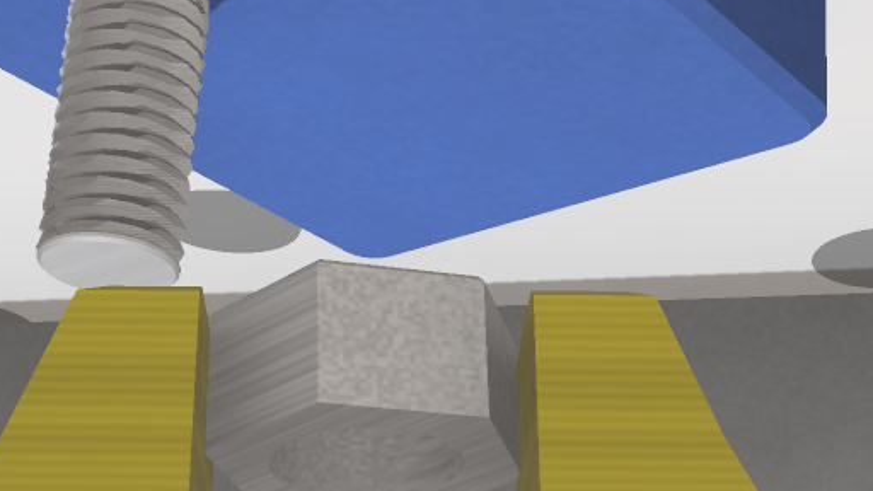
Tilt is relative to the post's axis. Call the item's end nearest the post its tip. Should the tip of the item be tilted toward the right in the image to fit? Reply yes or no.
yes

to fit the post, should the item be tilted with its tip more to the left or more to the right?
right

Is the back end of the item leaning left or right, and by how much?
Right, 4°

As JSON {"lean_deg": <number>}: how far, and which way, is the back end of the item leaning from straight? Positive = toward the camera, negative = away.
{"lean_deg": 5}

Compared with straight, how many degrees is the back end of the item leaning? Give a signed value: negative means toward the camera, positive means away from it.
-5°

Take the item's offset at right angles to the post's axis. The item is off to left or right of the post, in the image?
Right

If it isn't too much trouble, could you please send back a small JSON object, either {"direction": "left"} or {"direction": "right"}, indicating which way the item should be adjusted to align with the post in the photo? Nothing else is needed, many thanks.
{"direction": "left"}

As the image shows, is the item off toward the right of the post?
Yes

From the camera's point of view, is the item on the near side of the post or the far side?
The near side.

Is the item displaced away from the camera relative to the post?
No
